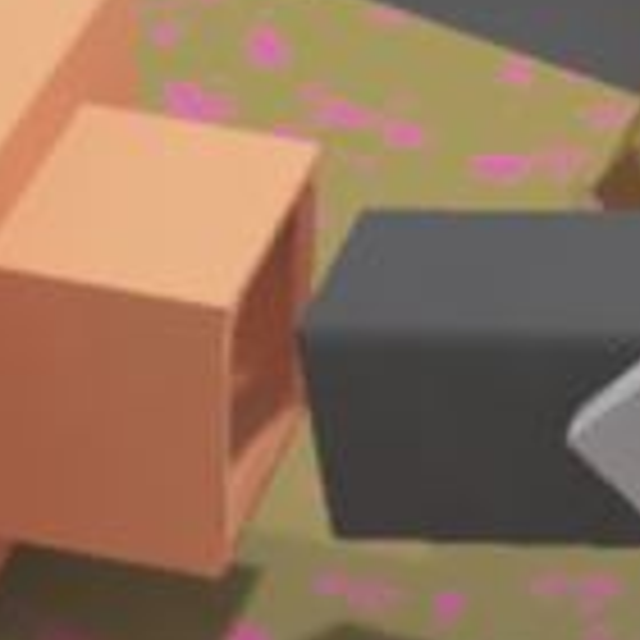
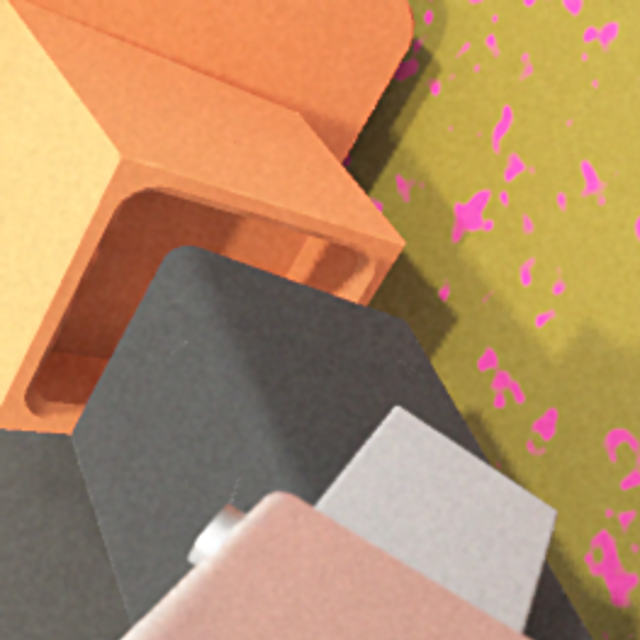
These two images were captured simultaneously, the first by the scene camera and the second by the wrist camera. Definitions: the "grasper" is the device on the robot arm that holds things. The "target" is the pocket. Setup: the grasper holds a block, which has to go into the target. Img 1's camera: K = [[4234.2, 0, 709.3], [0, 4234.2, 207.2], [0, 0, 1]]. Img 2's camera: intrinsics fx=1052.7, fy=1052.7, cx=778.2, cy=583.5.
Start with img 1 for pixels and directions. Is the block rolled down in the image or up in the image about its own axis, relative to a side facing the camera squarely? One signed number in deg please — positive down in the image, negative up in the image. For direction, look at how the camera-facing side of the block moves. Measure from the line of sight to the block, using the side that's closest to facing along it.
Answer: 32
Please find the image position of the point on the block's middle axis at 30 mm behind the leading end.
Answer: (544, 376)
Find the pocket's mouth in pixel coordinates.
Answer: (271, 358)
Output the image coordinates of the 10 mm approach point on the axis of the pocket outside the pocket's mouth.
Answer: (336, 370)
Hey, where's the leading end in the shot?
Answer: (348, 372)
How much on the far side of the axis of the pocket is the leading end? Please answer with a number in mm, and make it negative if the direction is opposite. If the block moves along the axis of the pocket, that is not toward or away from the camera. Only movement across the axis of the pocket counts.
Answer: 0.0
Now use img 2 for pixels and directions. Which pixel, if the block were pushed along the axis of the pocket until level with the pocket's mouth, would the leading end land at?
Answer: (212, 329)
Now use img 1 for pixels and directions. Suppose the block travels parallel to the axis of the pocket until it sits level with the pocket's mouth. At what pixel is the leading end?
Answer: (271, 358)
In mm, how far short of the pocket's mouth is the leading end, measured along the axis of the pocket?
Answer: 11.7 mm
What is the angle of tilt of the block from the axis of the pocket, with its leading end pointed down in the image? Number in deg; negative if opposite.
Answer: 9
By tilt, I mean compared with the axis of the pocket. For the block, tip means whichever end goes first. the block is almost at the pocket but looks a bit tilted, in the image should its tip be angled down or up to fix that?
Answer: its tip should be angled up.
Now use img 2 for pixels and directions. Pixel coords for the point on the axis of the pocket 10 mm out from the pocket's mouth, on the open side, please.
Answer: (243, 372)
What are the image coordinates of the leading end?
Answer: (249, 380)
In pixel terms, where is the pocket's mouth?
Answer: (212, 329)
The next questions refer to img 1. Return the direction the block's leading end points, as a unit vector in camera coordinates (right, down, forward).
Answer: [-0.97, -0.01, 0.23]
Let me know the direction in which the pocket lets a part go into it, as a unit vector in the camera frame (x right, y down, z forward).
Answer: [-0.98, -0.17, 0.13]
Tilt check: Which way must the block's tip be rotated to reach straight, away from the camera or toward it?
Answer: The tip must be rotated 7° toward the camera.
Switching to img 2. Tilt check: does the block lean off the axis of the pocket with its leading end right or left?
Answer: right
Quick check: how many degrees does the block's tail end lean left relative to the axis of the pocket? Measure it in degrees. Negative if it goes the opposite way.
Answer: 7
